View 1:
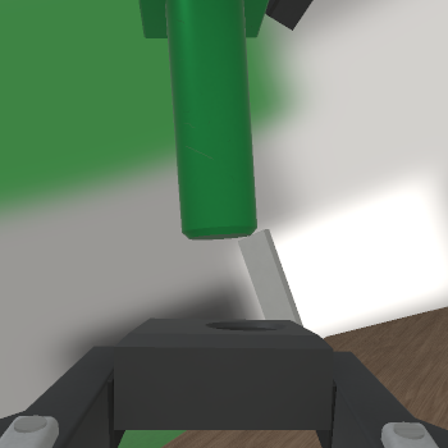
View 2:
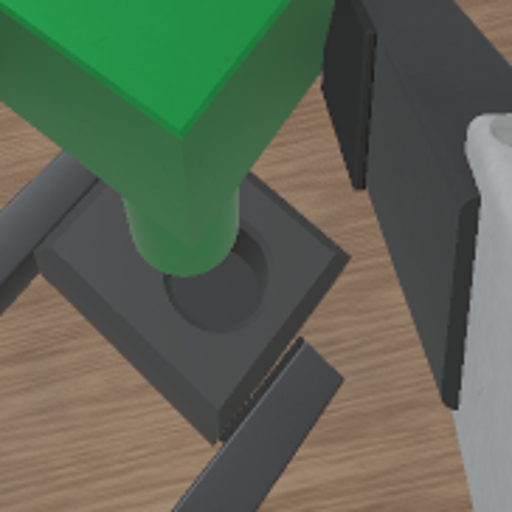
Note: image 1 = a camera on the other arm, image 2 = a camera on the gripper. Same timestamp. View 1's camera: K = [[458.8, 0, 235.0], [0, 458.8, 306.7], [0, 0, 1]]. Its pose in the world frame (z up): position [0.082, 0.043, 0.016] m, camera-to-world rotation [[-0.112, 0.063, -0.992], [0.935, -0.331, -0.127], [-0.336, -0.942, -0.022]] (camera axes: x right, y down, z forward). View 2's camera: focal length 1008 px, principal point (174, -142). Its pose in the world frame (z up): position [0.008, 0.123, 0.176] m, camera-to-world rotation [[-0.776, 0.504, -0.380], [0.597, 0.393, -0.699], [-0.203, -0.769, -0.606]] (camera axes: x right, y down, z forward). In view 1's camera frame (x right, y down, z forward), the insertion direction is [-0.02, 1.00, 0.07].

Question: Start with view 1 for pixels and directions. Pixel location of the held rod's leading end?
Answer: (220, 237)
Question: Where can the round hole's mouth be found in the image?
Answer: (246, 325)
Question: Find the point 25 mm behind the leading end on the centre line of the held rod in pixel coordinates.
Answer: (212, 128)
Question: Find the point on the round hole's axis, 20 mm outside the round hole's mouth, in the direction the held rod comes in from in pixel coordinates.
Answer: (248, 243)
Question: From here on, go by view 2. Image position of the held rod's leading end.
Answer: (184, 222)
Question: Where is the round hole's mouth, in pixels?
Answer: (219, 271)
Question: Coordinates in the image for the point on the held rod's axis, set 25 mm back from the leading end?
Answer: (178, 164)
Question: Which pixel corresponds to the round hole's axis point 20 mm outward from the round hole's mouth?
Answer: (226, 240)
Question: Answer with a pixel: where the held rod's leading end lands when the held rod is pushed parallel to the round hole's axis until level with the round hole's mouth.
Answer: (180, 256)
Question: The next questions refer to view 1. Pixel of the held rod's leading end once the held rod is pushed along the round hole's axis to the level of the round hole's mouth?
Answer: (218, 326)
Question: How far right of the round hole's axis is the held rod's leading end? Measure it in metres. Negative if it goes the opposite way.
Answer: -0.0067
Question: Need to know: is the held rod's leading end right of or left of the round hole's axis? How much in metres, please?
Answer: 0.0067 m left
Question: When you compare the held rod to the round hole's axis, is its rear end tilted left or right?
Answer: left
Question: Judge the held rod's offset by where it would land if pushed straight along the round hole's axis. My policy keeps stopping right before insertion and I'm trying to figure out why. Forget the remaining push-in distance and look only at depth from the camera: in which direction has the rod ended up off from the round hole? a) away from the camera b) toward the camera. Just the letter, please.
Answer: b
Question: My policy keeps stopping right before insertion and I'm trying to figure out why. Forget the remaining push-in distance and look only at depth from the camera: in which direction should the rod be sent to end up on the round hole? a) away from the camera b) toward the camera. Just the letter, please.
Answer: a
